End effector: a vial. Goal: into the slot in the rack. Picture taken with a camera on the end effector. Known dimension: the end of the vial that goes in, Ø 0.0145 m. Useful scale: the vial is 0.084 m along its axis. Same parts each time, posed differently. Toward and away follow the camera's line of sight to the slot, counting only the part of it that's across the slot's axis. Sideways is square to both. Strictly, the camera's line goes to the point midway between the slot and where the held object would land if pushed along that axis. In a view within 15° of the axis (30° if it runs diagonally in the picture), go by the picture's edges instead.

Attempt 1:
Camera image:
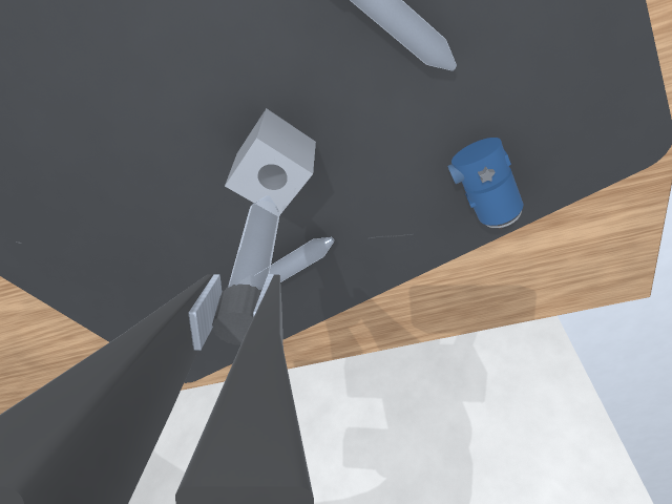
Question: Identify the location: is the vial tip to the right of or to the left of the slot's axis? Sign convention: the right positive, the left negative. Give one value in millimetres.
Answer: 0.0

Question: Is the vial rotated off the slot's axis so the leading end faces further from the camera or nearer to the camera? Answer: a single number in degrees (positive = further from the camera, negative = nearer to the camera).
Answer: 0

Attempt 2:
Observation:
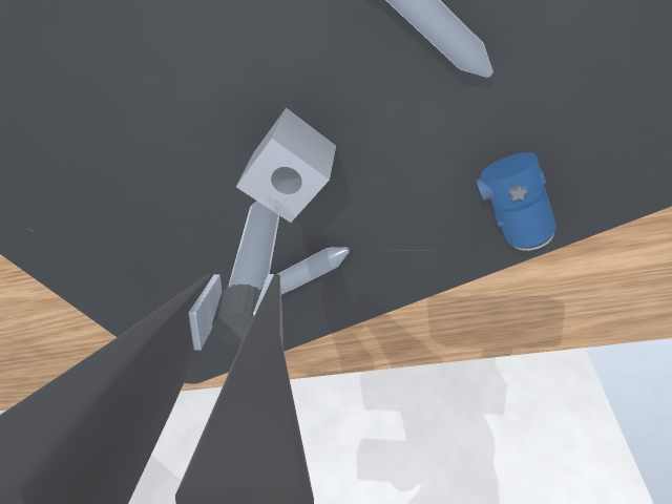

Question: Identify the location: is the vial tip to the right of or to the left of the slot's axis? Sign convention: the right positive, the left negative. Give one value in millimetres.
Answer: -5.6

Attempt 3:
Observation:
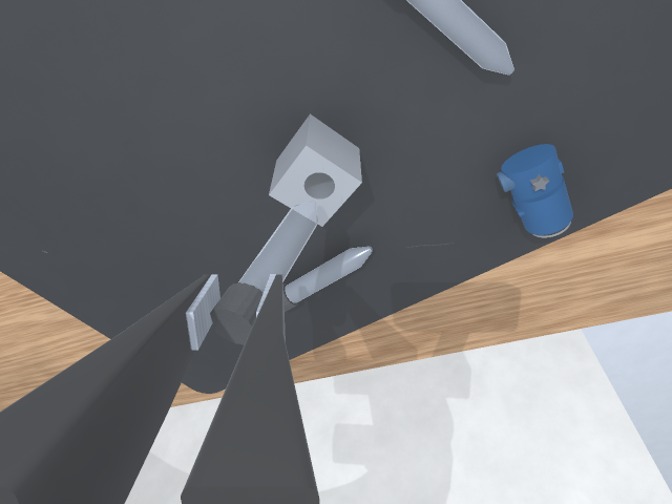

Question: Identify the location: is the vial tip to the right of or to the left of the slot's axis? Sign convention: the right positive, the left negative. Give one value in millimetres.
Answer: -2.7

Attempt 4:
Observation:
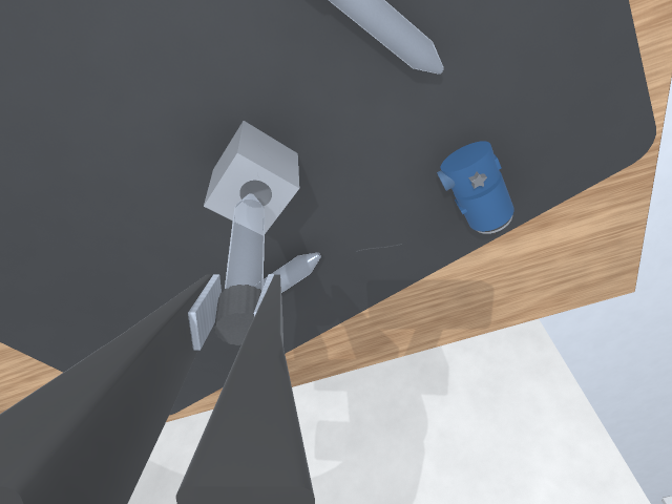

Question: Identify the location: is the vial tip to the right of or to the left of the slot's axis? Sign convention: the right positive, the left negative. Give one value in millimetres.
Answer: -2.3

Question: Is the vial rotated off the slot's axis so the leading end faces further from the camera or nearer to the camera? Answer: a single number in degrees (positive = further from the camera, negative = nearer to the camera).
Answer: -2
